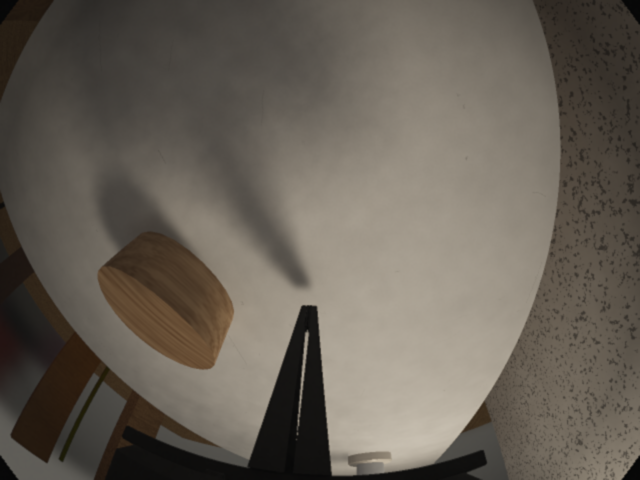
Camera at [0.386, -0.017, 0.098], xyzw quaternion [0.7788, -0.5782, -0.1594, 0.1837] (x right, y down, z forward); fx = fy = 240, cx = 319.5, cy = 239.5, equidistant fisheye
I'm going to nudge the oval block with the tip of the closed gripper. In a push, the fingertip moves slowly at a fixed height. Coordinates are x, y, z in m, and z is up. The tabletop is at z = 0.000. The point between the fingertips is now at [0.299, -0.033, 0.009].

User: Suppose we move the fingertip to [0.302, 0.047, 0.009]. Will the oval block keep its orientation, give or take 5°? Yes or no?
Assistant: No

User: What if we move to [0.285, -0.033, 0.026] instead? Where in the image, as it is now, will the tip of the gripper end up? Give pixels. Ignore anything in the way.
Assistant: [300, 348]
